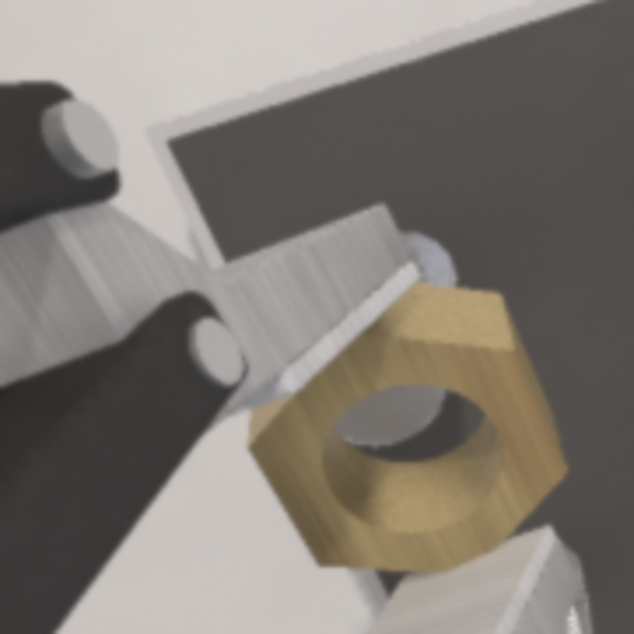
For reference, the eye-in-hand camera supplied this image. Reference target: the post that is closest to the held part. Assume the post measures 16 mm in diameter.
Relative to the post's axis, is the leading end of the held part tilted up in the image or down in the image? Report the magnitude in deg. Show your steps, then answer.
Leading end at (408,395)
10 mm back along its center line: (413,442)
If it were straight, that would be at (402,421)
The difference has a component of 21.7 px down in the image
At about 9.76 px/mm, that's 21.7 / 9.76 = 2.2 mm
Its back end leans asin(2.2 / 10) = 13° that way, so its leading end points up in the image
So: Up, 13°

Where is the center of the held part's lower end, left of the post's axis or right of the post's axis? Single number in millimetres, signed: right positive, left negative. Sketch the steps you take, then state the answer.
Leading end at (408,395), post at (373,381)
Gap along the axis ≈ 12.3 mm
Pushed straight on, it lands at (414,366)
Its miss has a component of 42.8 px right
Scale that way ≈ 9.36 px/mm
Offset = 42.8 / 9.36 = 4.6 mm
So: +4.6

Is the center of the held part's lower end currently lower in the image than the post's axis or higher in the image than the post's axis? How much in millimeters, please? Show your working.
Leading end at (408,395), post at (373,381)
Gap along the axis ≈ 12.3 mm
Pushed straight on, it lands at (414,366)
Its miss has a component of 12.8 px up in the image
Scale that way ≈ 8.62 px/mm
Offset = 12.8 / 8.62 = 1.5 mm
So: Higher, 1.5 mm

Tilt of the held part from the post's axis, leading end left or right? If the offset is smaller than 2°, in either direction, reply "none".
Left
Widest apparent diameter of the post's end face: 137 px
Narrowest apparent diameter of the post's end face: 123 px
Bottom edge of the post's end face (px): (379,443)
